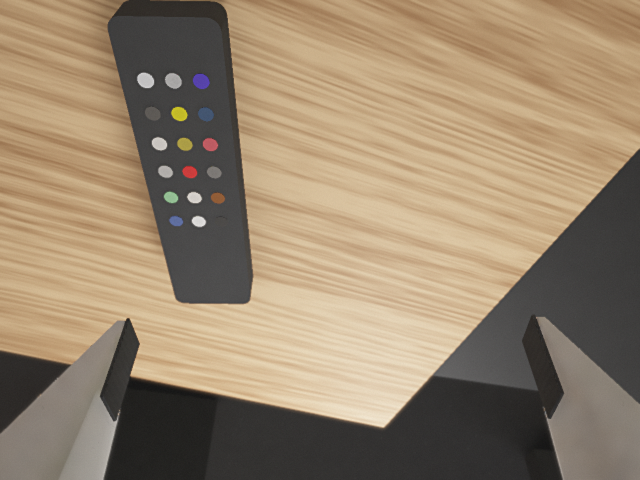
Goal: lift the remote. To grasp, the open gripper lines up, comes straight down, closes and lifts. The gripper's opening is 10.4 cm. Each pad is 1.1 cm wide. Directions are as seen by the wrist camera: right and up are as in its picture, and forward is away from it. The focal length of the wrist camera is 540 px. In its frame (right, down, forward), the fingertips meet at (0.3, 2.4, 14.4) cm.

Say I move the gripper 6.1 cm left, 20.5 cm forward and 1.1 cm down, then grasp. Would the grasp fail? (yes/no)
yes

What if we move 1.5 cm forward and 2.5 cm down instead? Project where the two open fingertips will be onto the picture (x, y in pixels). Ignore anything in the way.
(153, 407) and (506, 405)
